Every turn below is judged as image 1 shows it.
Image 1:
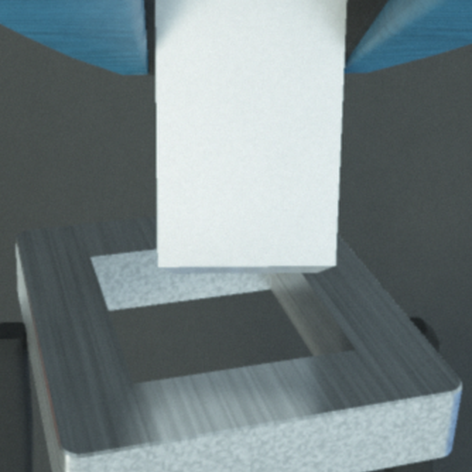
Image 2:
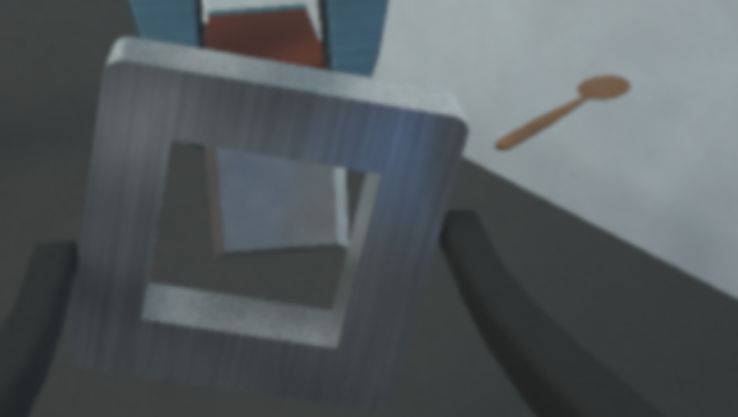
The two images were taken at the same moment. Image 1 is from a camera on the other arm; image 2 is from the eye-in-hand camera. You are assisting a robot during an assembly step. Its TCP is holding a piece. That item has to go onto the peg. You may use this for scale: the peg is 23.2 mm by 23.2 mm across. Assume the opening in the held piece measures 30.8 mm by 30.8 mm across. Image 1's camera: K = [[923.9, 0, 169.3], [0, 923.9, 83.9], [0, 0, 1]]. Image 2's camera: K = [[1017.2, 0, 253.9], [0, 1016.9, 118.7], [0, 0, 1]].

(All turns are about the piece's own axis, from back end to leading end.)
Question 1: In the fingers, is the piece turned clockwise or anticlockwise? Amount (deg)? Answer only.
anticlockwise, 14 deg
